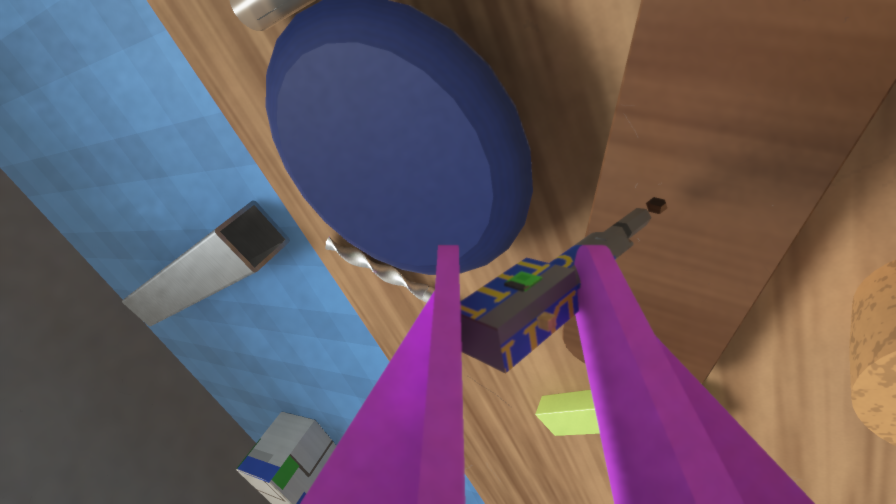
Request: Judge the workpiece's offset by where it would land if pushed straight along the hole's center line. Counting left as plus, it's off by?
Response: 2.0 mm

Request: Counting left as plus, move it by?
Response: -2.0 mm

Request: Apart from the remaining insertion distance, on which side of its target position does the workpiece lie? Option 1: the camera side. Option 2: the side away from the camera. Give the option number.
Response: 1

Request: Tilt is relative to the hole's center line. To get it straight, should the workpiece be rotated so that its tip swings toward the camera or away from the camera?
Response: Toward the camera

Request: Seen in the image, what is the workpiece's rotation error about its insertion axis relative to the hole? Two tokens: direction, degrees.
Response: anticlockwise 19

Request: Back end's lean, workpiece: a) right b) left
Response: b

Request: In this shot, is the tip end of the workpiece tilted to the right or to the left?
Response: It's tilted to the right.
